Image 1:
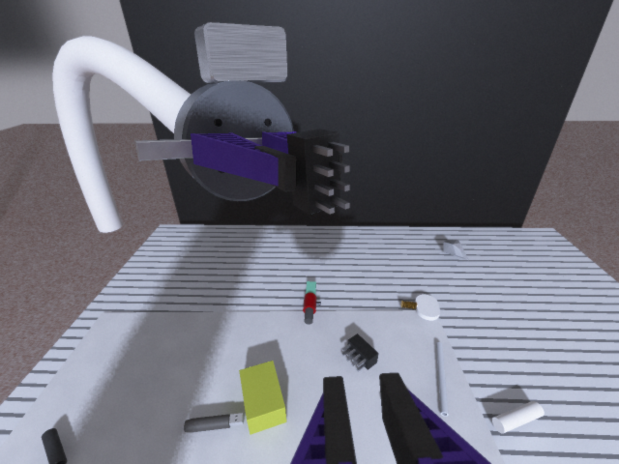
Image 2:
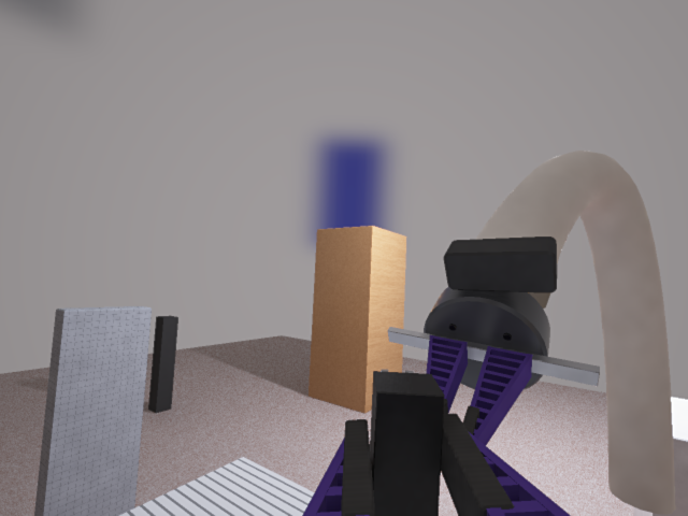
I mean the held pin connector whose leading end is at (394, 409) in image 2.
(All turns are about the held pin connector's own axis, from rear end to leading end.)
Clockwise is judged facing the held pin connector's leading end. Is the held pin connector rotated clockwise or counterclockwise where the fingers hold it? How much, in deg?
7.0° counterclockwise
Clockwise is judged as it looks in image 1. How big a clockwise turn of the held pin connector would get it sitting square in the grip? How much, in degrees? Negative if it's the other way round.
7.0
